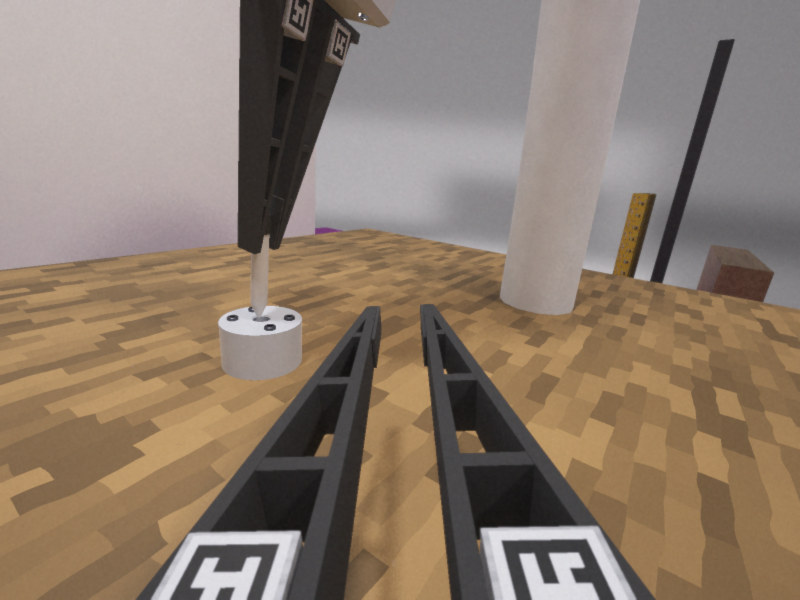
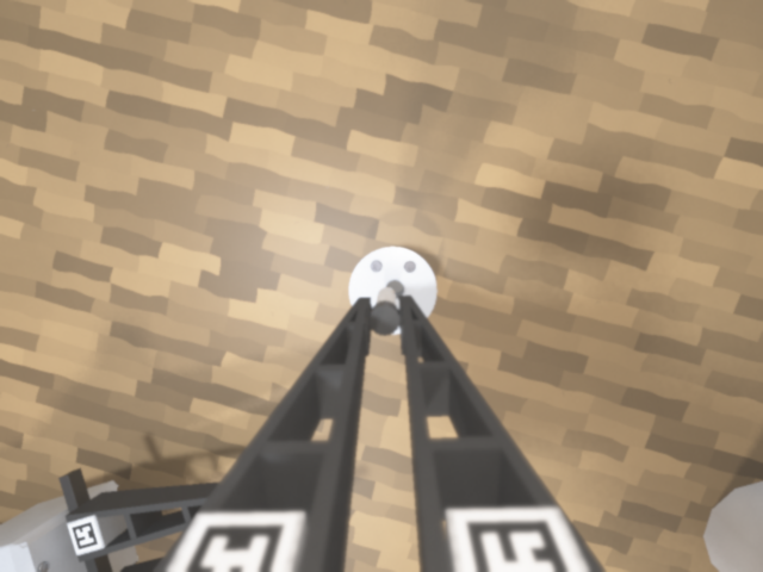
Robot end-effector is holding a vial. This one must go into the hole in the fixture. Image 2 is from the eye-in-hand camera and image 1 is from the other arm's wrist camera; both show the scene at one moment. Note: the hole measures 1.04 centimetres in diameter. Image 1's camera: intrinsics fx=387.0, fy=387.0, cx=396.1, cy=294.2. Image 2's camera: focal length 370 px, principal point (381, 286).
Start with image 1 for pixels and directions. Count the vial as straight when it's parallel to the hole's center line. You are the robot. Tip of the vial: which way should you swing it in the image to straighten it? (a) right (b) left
a

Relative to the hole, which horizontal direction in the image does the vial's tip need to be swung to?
Right

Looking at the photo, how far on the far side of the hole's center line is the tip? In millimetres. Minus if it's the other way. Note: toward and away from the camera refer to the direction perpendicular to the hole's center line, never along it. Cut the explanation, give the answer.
-4.5

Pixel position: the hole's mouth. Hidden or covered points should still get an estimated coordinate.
(261, 318)

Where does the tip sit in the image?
(258, 316)

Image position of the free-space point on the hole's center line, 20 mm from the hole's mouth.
(260, 287)

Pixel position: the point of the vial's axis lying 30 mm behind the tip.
(259, 269)

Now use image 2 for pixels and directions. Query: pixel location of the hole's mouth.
(395, 289)

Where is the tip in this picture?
(386, 293)

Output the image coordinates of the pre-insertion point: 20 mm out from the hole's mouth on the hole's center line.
(394, 294)

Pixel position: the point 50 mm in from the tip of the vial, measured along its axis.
(385, 313)

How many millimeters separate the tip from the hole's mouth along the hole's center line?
3.0 mm

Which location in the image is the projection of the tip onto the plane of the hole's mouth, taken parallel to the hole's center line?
(387, 292)

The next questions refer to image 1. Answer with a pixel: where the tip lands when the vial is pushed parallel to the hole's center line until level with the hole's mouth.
(258, 321)

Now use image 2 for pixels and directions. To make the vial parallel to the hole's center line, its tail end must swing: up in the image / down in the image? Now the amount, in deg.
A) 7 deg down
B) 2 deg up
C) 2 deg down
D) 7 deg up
B

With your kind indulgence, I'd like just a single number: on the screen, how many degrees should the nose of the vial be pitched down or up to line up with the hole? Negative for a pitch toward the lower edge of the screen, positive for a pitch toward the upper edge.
-2°

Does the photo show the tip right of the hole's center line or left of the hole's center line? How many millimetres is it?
left, 4.5 mm

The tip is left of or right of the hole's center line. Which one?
left
